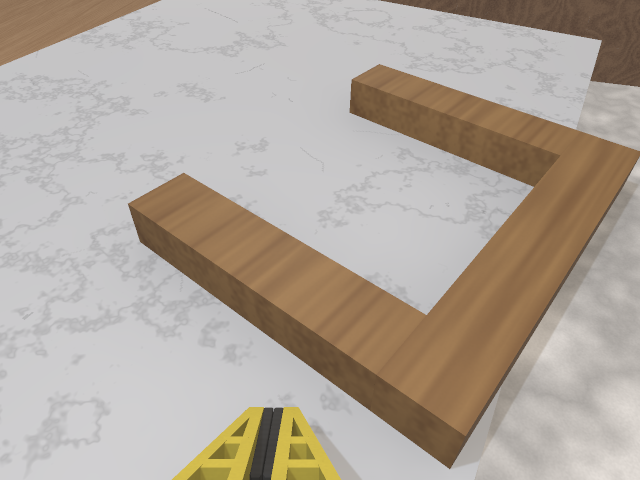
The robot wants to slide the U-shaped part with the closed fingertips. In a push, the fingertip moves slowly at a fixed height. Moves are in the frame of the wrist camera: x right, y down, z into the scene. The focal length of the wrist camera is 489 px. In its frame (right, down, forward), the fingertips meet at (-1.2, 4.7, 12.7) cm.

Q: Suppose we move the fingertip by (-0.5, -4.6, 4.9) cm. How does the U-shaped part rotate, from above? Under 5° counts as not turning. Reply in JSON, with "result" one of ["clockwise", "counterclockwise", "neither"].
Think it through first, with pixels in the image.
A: The push goes from (273, 418) to (271, 242).
In the image, it goes mostly up.
The center of mass is at (436, 211).
The push's line passes left of the center of mass.
Pushing up, left of the center of mass, turns it clockwise.
Answer: {"result": "clockwise"}

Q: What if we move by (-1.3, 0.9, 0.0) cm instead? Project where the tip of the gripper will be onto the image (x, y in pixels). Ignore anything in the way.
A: (225, 454)

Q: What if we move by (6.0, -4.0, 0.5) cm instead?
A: (496, 262)

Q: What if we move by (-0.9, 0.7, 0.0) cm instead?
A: (238, 443)
